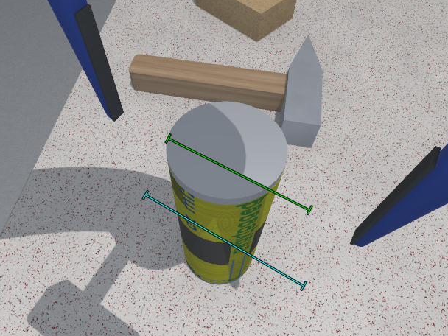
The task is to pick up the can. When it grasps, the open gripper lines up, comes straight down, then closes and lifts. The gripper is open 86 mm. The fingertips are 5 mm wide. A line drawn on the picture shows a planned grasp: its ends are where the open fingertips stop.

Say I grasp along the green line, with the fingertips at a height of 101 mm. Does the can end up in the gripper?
Yes
